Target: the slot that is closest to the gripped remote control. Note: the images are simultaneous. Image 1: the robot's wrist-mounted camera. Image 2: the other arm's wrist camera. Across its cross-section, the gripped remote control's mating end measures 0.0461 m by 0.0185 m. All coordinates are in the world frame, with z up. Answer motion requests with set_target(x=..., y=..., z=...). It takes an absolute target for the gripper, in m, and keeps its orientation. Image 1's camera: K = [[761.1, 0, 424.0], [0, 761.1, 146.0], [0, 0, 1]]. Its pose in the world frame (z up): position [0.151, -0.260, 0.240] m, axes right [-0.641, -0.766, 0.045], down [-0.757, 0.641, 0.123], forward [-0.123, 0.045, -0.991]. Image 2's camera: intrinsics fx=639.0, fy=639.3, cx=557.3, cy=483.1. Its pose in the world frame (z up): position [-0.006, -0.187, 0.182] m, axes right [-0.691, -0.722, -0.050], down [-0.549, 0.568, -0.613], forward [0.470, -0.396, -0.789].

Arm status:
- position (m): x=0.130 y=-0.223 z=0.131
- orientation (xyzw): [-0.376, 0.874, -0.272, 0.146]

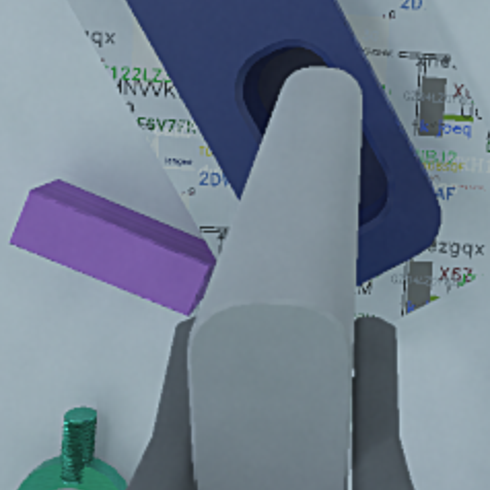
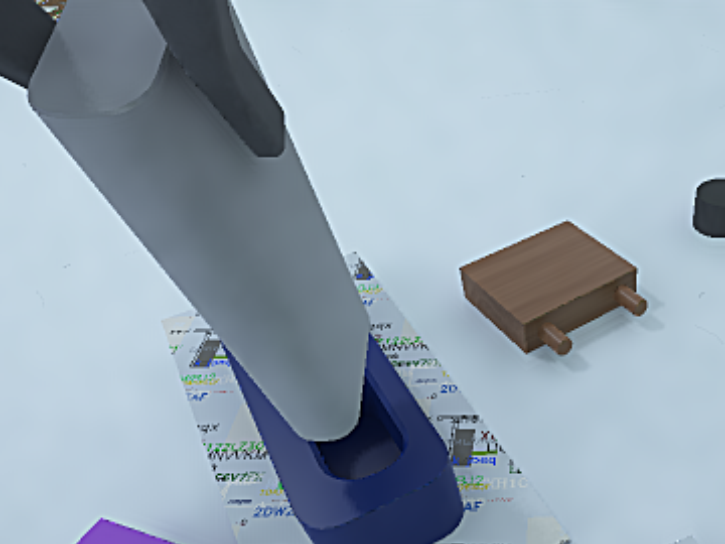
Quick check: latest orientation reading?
[-0.376, 0.874, -0.272, 0.146]
